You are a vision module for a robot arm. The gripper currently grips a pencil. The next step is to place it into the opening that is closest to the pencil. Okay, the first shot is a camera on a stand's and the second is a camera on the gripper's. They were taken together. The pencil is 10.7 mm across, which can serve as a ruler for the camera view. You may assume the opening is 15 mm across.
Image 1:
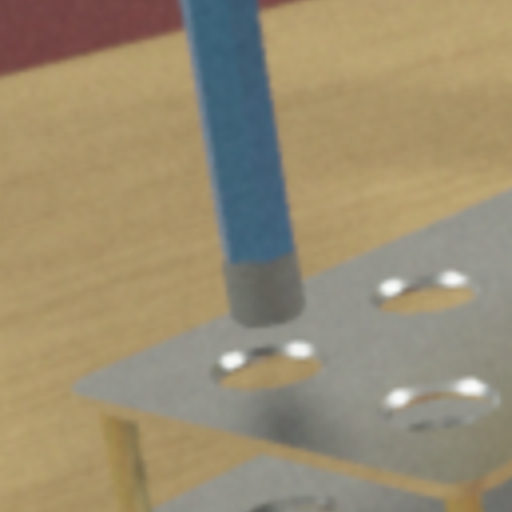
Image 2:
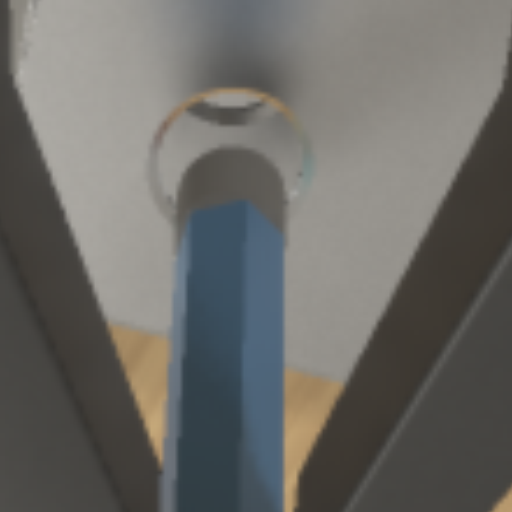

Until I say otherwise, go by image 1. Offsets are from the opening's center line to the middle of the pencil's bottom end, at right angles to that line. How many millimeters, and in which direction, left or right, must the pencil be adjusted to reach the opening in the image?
1 mm, left

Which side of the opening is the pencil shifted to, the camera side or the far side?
The far side, 1 mm.
